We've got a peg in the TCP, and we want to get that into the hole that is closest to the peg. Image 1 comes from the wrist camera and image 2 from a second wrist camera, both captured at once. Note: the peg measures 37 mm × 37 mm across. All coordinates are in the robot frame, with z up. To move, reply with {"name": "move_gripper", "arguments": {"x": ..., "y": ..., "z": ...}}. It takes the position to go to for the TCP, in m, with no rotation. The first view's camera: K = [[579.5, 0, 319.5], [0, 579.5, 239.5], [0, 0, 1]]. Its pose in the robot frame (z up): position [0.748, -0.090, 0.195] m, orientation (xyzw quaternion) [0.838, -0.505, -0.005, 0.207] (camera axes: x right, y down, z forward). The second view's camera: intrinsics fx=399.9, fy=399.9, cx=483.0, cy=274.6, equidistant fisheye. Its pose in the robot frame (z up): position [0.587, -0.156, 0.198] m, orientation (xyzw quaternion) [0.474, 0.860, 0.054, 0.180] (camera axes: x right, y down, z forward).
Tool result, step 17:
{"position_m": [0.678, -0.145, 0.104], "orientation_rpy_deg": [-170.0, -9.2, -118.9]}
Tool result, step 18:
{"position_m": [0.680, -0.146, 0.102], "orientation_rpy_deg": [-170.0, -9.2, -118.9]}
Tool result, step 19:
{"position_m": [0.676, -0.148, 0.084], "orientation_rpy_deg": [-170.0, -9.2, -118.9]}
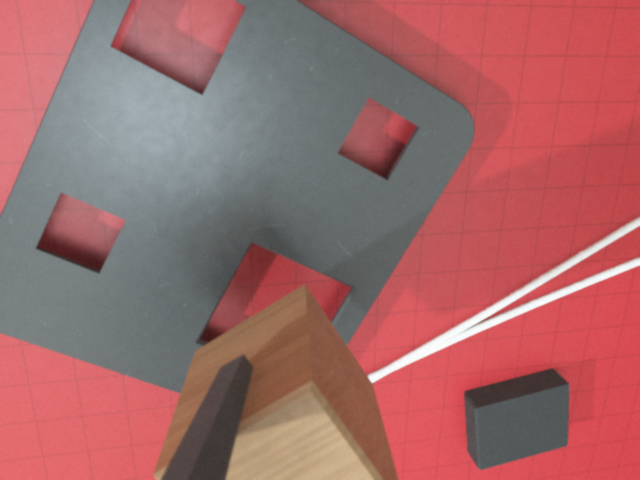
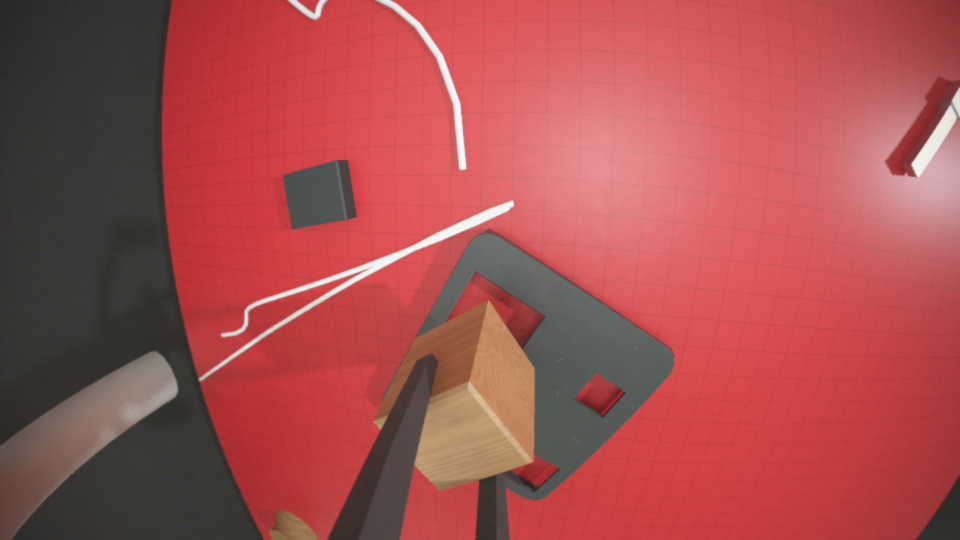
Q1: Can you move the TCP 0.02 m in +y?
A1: {"name": "move_gripper", "arguments": {"x": 0.676, "y": -0.128, "z": 0.084}}
